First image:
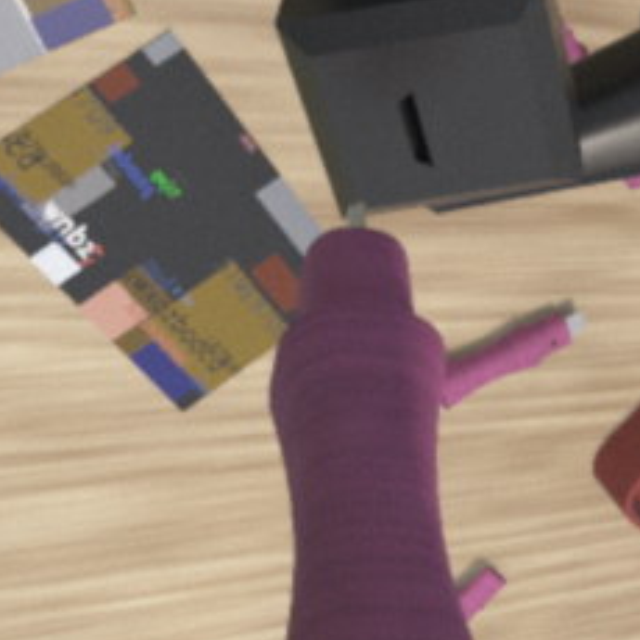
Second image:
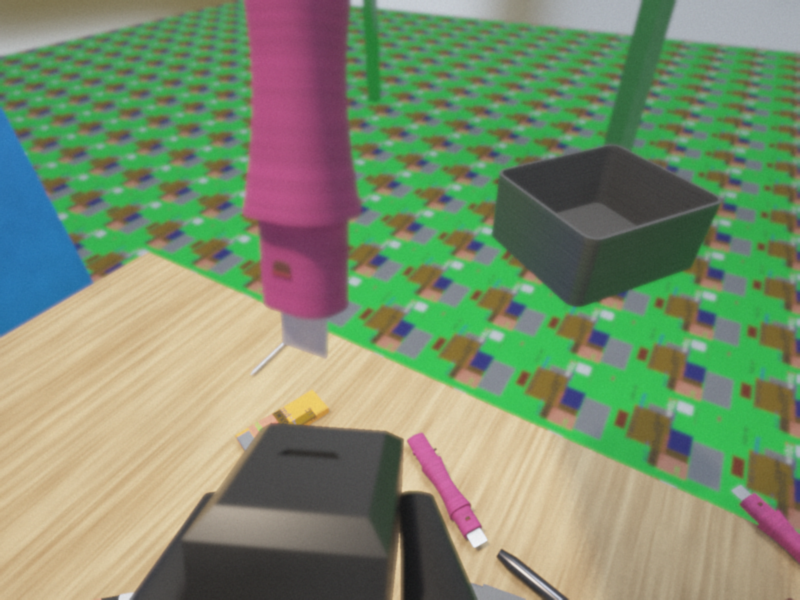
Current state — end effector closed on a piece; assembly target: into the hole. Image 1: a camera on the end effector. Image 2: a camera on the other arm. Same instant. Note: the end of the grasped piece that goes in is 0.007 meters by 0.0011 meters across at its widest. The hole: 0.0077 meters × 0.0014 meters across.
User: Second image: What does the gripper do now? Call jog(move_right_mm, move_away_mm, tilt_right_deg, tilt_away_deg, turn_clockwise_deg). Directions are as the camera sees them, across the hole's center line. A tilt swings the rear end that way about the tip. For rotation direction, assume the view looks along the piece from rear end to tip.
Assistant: jog(0.2, -5.2, 1, 8, -26)
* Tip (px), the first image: (349, 236)
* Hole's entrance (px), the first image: (415, 131)
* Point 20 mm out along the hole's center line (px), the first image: (399, 282)
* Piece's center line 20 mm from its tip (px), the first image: (359, 406)
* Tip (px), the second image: (307, 349)
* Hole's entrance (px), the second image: (310, 453)
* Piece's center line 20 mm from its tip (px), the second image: (302, 185)
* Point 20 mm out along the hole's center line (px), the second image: (308, 289)
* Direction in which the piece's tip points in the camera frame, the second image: [-0.05, 0.93, 0.37]
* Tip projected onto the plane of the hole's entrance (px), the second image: (308, 432)
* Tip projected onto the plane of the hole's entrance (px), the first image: (361, 156)

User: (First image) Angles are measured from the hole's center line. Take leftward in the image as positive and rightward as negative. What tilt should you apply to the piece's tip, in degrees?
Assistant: -7°

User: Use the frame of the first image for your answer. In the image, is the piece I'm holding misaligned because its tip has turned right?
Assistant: No
